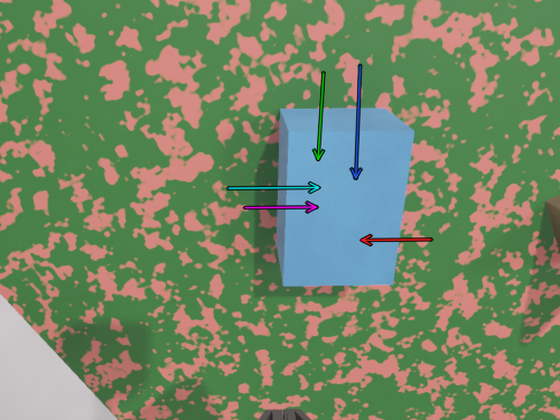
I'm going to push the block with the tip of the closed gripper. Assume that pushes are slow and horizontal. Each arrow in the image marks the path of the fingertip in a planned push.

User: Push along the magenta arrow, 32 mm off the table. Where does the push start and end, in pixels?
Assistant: From (244, 207) to (316, 207)

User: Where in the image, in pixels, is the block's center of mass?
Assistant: (335, 195)

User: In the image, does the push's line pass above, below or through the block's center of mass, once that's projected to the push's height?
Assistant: Through it

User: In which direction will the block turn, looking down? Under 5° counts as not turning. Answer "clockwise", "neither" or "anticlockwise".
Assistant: neither
